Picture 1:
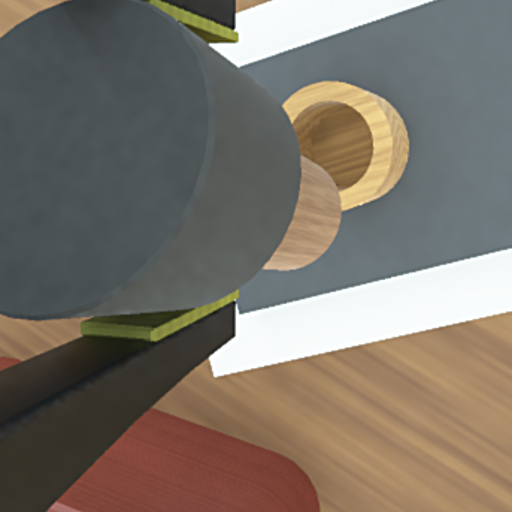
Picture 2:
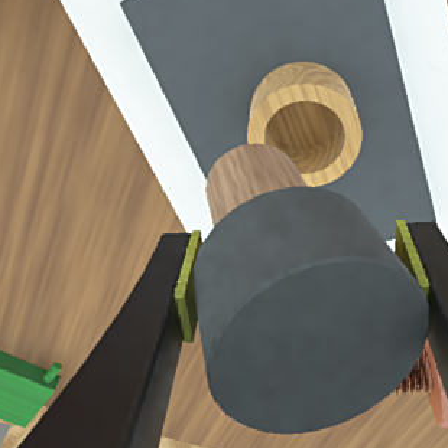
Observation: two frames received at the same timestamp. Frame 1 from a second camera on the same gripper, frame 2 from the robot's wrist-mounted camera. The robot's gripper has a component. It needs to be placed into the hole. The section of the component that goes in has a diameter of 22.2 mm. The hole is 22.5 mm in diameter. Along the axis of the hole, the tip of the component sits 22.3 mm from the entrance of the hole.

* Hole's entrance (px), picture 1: (329, 146)
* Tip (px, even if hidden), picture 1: (292, 214)
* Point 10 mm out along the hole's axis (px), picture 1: (313, 146)
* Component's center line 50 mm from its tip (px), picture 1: (99, 155)
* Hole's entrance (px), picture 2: (304, 138)
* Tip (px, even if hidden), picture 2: (251, 182)
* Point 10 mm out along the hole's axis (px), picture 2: (306, 155)
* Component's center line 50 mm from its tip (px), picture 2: (314, 330)
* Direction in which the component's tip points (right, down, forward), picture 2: [-0.26, -0.44, 0.86]
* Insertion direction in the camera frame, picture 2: [-0.02, -0.49, 0.87]
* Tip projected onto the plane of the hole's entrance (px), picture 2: (255, 142)
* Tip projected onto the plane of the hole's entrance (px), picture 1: (330, 202)
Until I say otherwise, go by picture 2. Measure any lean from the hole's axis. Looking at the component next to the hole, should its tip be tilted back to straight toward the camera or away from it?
Its tip should be tilted back toward the camera.
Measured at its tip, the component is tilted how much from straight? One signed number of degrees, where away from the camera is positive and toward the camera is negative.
+2.4°
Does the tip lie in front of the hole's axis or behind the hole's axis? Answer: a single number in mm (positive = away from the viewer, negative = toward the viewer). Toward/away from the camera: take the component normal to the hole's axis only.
1
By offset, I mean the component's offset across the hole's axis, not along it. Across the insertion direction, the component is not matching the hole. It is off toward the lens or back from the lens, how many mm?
Back from the lens, 1 mm.
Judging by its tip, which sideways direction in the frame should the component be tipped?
Right
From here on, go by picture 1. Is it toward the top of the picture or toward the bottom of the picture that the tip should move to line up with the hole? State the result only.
Up
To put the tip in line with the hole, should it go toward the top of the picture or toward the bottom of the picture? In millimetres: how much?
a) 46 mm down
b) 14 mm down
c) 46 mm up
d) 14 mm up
d
